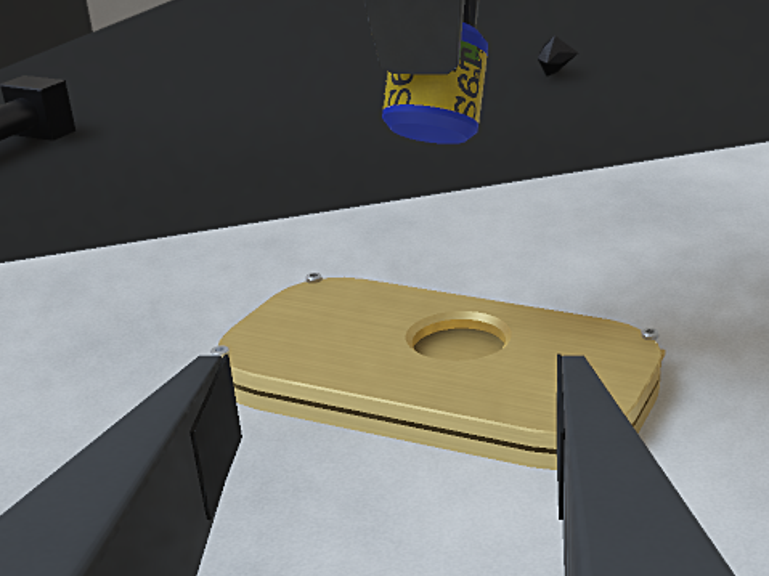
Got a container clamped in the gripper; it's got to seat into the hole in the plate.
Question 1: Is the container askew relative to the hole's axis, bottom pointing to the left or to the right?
Left
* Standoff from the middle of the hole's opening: 48.8 mm
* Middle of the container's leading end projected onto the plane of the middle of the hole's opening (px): (438, 334)
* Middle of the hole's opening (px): (458, 334)
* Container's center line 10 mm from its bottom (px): (434, 87)
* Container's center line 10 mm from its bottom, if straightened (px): (426, 87)
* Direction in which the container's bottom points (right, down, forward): [-0.12, 0.99, -0.01]
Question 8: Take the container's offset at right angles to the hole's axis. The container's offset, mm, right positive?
-4.7 mm
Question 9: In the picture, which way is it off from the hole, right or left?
left
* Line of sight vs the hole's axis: 62 deg
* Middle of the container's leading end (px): (428, 133)
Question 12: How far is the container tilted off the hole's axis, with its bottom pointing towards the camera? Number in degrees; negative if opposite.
31
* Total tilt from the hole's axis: 32 deg
